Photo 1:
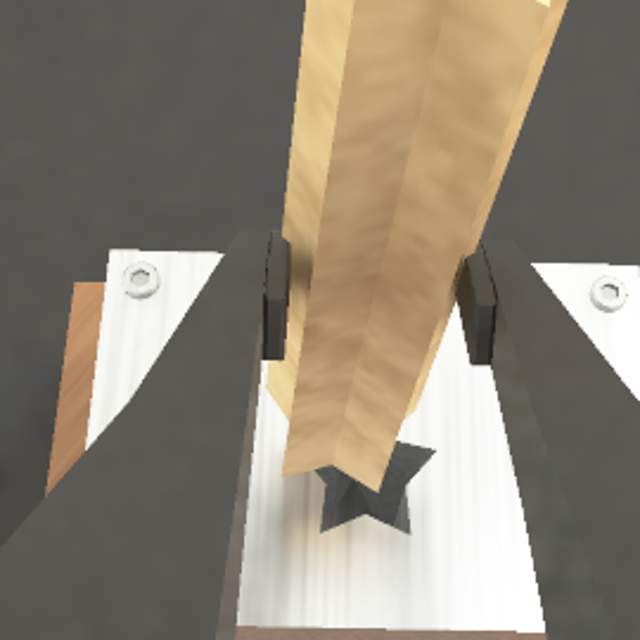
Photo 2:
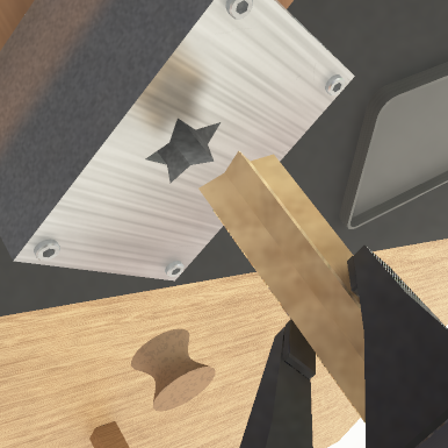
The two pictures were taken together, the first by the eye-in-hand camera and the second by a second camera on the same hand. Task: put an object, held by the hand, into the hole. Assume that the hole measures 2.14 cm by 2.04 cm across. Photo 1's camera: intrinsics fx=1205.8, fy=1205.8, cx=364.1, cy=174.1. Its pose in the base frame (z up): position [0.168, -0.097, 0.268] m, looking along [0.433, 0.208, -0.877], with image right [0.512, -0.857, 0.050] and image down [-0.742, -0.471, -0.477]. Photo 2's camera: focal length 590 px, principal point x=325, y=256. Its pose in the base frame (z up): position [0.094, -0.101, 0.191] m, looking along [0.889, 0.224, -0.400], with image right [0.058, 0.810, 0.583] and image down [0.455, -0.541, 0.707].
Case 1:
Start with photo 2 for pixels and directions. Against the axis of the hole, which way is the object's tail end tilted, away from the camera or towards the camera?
Away

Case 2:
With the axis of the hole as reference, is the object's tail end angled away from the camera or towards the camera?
Away

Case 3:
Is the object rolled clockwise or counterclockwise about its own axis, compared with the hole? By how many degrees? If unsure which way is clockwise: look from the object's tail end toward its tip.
6.4 deg clockwise
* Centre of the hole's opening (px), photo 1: x=366, y=471
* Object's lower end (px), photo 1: x=337, y=422
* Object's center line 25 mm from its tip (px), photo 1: x=357, y=342
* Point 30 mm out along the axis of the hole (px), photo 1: x=378, y=409
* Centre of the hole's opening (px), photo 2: x=186, y=149
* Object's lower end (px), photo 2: x=236, y=179
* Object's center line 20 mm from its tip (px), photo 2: x=282, y=240
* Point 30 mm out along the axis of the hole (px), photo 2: x=249, y=231
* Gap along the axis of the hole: 15.7 mm
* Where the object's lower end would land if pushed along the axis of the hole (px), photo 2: x=204, y=138
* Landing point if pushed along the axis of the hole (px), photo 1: x=334, y=453

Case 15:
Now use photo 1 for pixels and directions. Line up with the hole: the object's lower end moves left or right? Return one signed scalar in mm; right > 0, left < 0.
+5.0

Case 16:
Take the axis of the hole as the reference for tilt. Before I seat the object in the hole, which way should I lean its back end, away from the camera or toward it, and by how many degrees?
Toward the camera, by 5.7 degrees.
